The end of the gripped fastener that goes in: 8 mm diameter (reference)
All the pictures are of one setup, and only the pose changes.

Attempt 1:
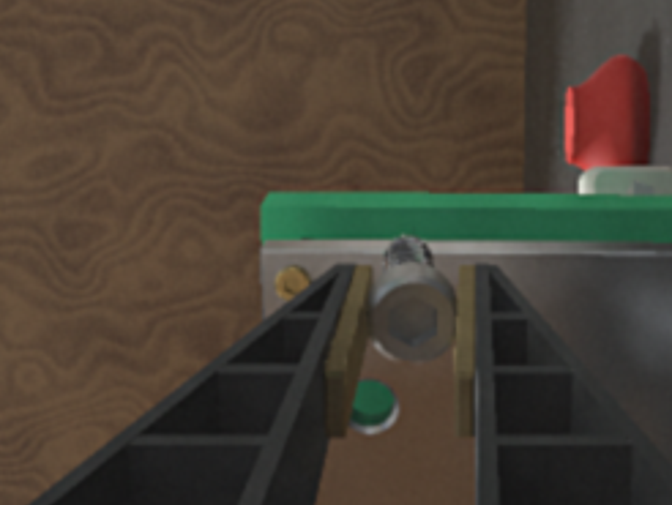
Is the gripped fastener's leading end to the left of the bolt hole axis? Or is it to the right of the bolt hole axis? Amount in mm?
2 mm right
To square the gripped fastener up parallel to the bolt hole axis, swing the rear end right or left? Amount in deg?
4 degrees left
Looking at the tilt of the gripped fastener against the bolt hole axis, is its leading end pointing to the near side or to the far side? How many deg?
4 degrees to the far side

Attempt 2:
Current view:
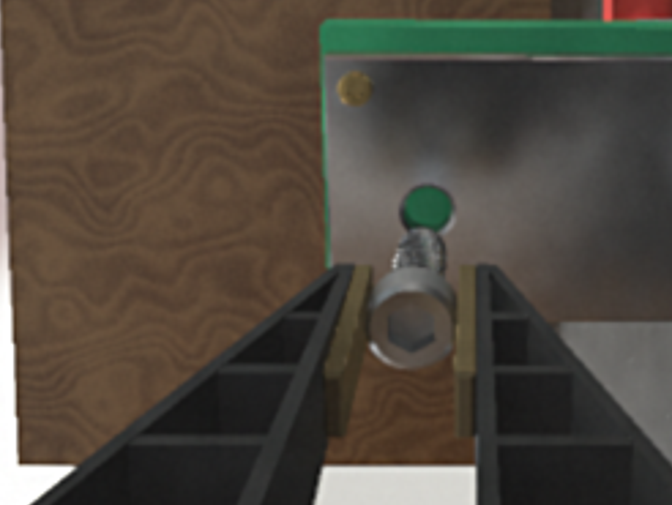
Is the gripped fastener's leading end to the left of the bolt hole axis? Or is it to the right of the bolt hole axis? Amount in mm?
0 mm
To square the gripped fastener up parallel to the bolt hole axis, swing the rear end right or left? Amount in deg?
0 degrees
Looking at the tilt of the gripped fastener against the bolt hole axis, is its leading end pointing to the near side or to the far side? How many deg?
0 degrees

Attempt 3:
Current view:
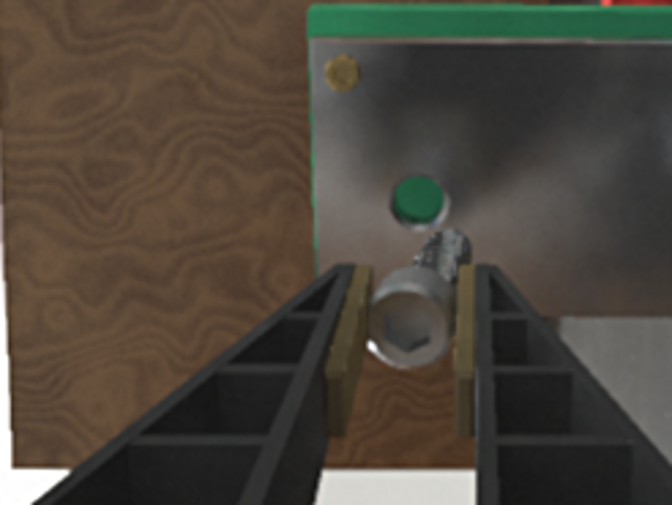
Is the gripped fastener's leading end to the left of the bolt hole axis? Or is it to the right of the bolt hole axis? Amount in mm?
6 mm right
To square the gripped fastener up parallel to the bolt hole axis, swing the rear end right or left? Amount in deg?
9 degrees right
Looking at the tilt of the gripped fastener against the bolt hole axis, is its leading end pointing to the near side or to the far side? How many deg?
2 degrees to the near side

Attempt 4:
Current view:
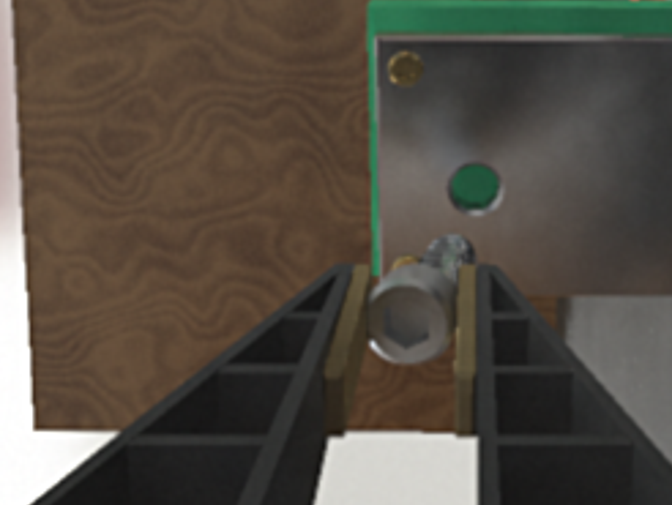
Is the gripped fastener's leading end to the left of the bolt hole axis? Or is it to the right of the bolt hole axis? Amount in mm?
3 mm left
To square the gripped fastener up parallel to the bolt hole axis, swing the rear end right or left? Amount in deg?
10 degrees right
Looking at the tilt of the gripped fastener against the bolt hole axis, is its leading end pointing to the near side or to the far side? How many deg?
4 degrees to the far side

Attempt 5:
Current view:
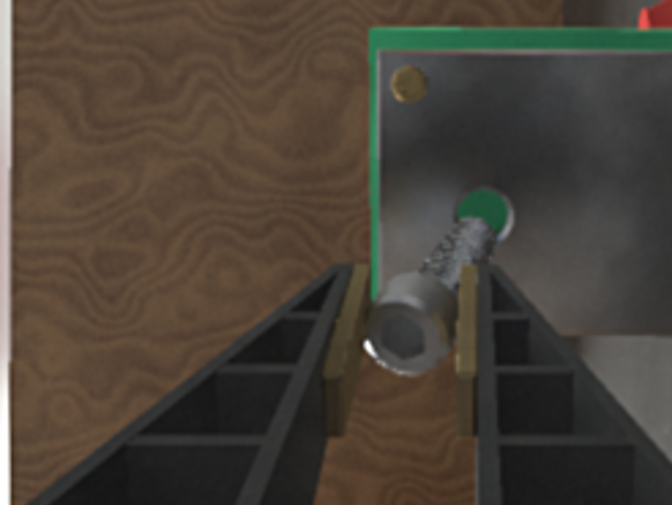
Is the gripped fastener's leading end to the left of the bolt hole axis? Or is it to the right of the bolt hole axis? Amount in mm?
1 mm left
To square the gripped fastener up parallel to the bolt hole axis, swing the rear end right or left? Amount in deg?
18 degrees right
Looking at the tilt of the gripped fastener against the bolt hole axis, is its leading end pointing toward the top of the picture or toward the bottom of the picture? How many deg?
13 degrees up

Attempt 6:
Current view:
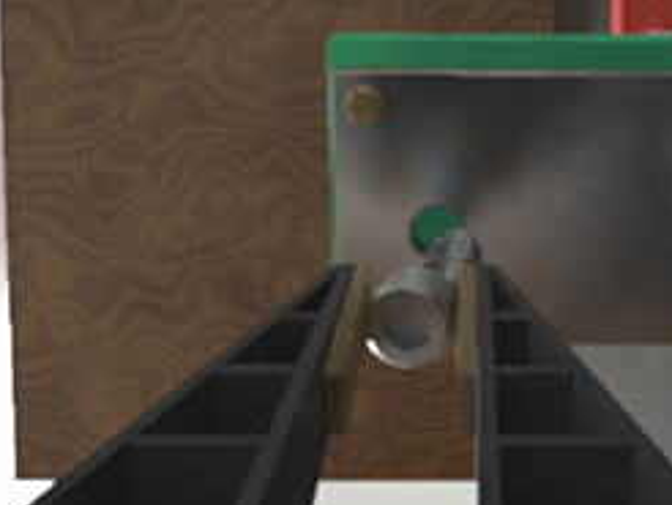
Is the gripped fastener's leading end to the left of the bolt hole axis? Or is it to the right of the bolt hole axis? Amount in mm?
4 mm right
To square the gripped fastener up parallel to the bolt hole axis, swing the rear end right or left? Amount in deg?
12 degrees right
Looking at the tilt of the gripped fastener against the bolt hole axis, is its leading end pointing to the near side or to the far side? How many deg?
1 degree to the near side
